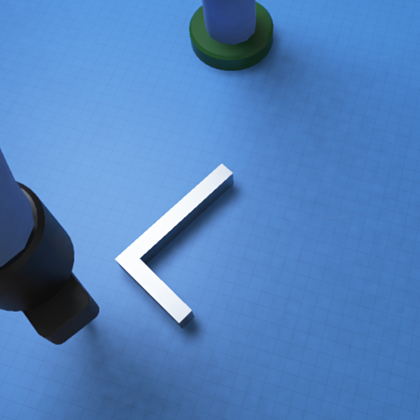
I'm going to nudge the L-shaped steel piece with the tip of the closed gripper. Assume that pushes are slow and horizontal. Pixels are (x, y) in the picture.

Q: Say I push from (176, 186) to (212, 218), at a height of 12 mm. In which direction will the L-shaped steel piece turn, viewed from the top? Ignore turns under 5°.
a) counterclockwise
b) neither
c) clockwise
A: c
